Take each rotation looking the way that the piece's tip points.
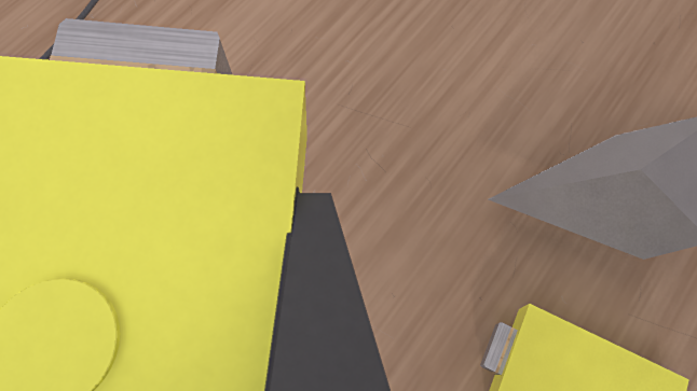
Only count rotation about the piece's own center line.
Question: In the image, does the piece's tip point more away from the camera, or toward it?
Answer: away

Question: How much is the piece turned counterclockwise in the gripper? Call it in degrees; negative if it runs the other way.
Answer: -8
